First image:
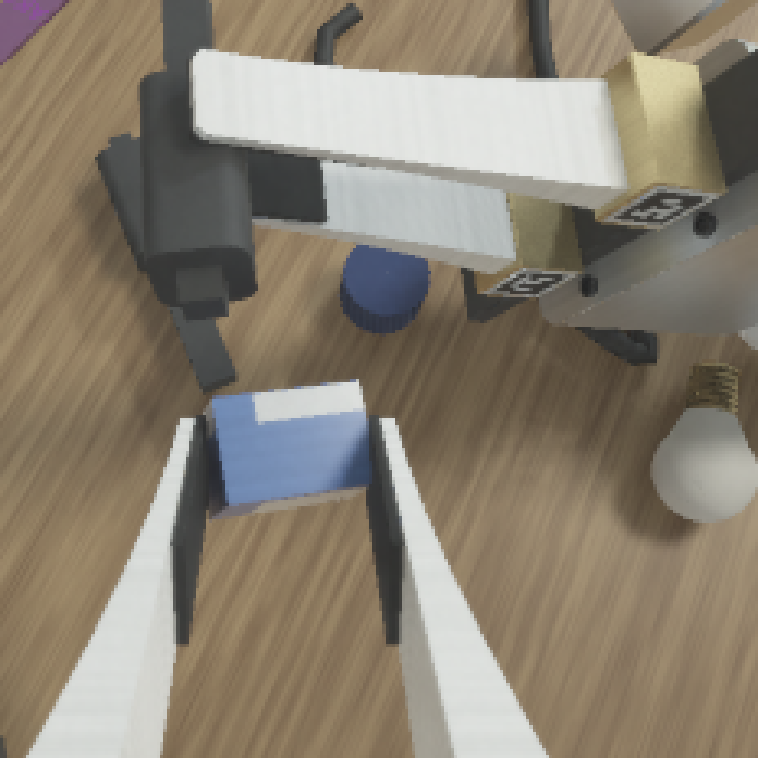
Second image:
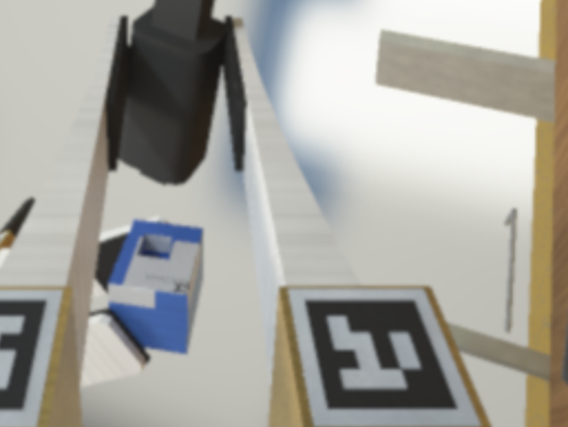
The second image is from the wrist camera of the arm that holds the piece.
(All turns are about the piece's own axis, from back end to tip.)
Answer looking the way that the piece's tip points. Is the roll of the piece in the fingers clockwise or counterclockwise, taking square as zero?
Clockwise

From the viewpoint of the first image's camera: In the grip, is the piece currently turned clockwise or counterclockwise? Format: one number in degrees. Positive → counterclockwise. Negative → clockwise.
+27
